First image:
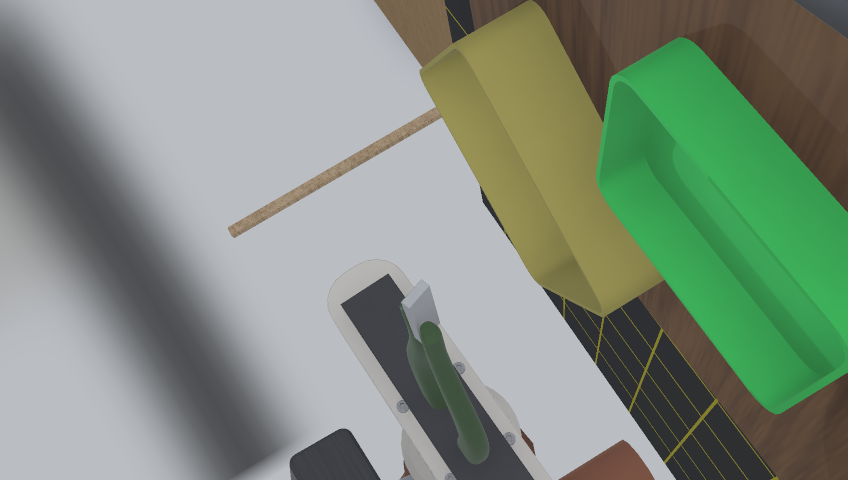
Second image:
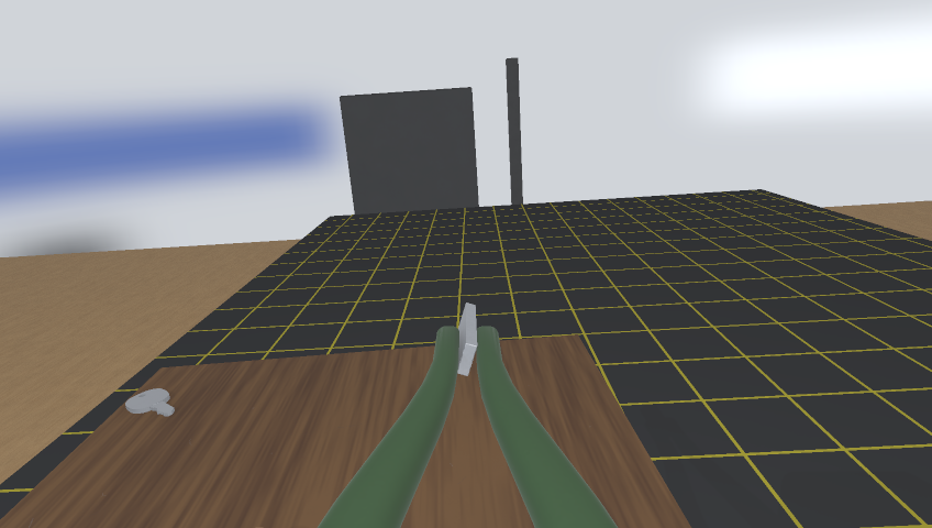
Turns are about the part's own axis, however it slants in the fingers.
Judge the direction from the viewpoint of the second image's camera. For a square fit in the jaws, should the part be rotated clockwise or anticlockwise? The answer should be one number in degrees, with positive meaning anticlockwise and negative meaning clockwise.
+16
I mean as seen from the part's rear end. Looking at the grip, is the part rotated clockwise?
yes
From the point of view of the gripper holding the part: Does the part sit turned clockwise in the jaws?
yes
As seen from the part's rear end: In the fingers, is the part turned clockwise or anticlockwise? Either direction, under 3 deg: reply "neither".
clockwise
